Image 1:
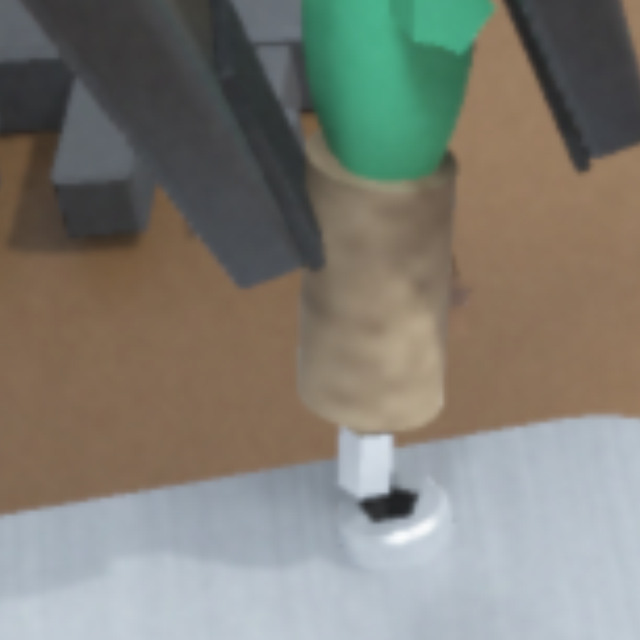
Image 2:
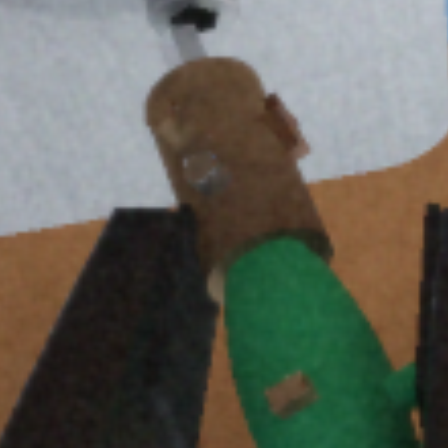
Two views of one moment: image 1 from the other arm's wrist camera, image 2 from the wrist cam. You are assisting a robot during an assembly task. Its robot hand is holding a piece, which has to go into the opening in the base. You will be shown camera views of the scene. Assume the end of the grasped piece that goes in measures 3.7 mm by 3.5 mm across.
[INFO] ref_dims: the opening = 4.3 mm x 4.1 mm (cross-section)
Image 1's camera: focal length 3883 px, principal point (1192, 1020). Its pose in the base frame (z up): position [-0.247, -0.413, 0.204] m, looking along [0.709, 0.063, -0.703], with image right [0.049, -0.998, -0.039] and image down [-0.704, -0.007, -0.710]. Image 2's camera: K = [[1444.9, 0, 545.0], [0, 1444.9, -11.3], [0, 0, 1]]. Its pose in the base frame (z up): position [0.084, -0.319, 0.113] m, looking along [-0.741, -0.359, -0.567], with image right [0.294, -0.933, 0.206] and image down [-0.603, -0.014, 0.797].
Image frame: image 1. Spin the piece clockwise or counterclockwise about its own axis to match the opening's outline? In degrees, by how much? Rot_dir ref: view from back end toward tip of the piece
Unclear from this view: probably between 35.0° clockwise and 2.0° clockwise. I'd look again from closer, or from another side.
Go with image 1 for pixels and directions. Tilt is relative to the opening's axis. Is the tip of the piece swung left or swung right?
It's swung left.
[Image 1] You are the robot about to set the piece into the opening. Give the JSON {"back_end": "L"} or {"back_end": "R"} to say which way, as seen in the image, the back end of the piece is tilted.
{"back_end": "R"}
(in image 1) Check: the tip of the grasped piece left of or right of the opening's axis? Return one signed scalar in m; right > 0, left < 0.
-0.0014
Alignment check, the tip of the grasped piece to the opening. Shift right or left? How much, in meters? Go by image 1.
right, 0.0014 m
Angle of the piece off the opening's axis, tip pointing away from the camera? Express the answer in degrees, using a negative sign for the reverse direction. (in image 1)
-4.2
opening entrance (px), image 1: (389, 504)
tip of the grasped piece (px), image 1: (365, 485)
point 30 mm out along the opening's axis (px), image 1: (307, 145)
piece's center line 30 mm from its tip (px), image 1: (384, 99)
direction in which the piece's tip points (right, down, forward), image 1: [-0.17, 0.79, 0.59]
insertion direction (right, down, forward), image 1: [0.04, 0.71, 0.70]
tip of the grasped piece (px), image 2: (179, 37)
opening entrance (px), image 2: (194, 20)
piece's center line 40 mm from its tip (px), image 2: (333, 424)
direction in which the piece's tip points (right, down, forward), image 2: [-0.43, -0.69, 0.59]
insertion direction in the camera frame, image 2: [-0.21, -0.80, 0.57]
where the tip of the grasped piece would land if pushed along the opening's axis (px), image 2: (178, 21)
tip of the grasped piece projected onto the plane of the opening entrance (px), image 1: (369, 505)
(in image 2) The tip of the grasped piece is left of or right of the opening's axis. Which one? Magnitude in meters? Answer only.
left, 0.0014 m
